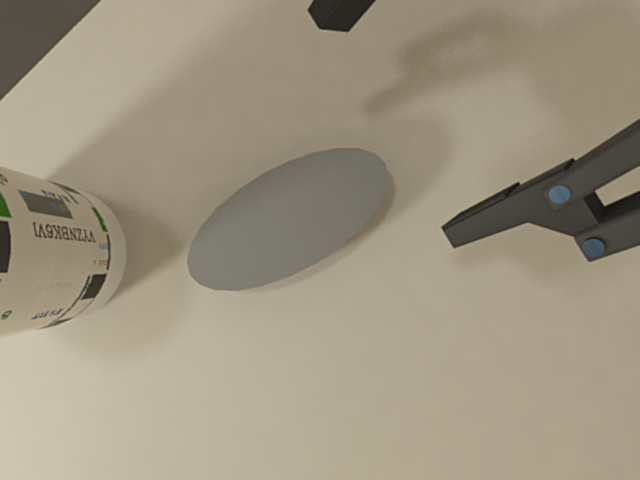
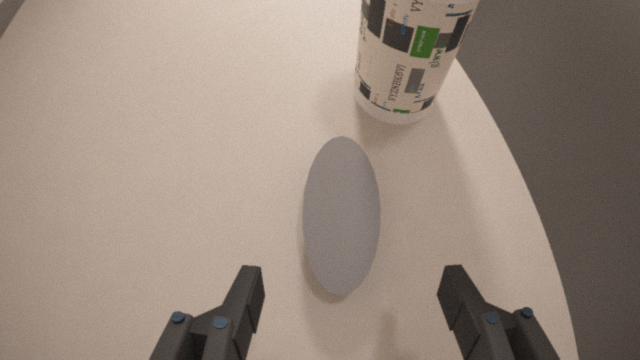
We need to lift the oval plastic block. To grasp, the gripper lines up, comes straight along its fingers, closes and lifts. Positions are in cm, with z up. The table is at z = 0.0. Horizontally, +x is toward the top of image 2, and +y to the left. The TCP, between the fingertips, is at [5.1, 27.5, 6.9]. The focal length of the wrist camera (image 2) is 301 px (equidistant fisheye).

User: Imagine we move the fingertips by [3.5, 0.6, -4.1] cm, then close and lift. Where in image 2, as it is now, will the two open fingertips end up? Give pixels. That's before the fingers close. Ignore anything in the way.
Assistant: [270, 223] and [400, 224]

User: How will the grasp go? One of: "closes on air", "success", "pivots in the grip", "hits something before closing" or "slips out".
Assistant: closes on air

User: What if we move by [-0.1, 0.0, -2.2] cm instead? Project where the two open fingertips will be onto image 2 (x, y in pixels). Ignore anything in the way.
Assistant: [272, 285] and [424, 285]

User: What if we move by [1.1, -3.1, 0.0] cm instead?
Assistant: [339, 256] and [498, 250]

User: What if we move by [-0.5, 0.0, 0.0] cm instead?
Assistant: [263, 293] and [440, 291]

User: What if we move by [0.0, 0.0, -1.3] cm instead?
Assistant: [269, 282] and [430, 282]

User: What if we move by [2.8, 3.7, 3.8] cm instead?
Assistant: [143, 182] and [358, 185]

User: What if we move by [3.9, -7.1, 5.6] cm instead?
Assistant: [481, 119] and [623, 137]

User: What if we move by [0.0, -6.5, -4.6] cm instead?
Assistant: [397, 283] and [508, 274]
